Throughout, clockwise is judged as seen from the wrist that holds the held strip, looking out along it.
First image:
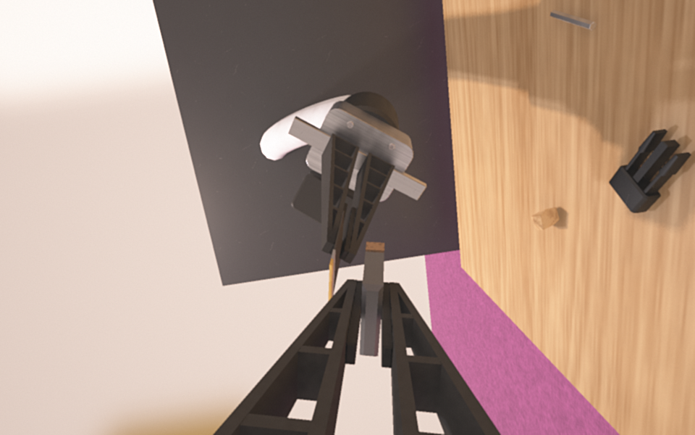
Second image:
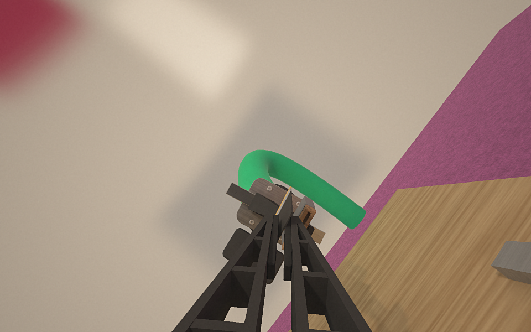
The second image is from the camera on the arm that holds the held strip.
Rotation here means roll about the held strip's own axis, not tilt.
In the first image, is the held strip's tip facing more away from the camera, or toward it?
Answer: toward

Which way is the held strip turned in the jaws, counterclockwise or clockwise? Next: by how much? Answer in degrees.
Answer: 24 degrees clockwise
